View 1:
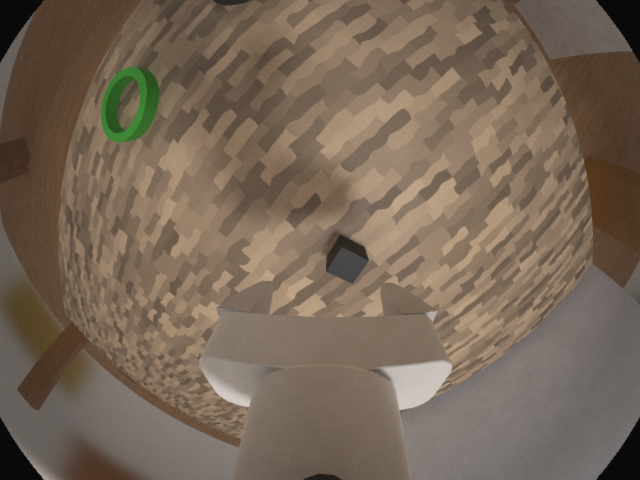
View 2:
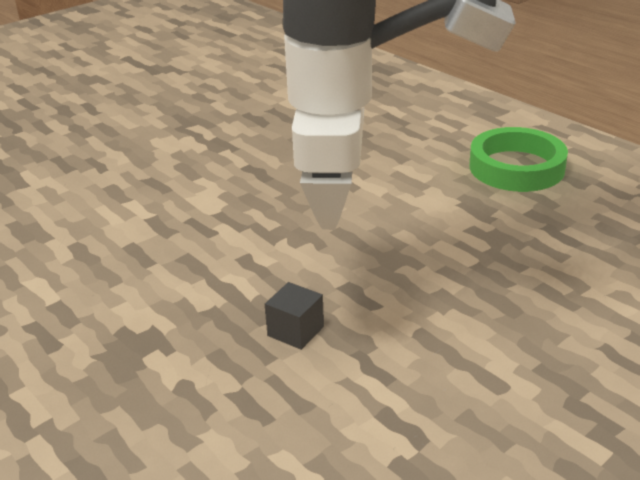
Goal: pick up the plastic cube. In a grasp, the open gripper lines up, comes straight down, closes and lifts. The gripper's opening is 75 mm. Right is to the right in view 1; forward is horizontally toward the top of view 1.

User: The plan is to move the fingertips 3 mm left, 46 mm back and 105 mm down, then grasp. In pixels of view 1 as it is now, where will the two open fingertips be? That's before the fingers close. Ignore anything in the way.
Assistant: (293, 265) and (356, 266)

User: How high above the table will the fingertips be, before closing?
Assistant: 9 mm

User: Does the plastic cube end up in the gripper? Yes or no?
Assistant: No

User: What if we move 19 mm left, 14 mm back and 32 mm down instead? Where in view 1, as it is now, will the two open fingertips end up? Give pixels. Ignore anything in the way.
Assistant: (261, 276) and (349, 278)

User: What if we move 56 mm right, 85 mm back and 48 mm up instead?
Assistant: (347, 405) and (435, 395)
